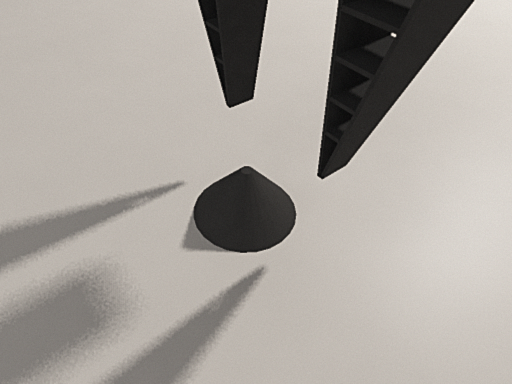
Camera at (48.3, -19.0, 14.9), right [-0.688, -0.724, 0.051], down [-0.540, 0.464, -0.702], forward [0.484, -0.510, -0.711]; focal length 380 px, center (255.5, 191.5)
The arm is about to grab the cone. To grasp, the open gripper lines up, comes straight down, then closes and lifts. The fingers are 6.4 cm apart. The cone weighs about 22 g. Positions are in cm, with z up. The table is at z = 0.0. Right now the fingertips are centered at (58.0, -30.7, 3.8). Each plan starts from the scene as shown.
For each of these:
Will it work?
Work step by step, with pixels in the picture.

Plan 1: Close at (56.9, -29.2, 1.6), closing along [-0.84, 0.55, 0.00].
Open fingertips: (259, 151) and (287, 244)
Their height above the table: 1.6 cm
Way in: clear.
The fingers overlap it by 1.1 cm from their tips.
They meet a corner or a slope.
That's too steep for friction to hold.
Answer: No

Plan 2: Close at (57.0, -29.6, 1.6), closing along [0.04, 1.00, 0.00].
Open fingertips: (226, 217) and (319, 161)
Their height above the table: 1.6 cm
Way in: clear.
The fingers overlap it by 1.3 cm from their tips.
They meet a corner or a slope.
That's too steep for friction to hold.
Answer: No
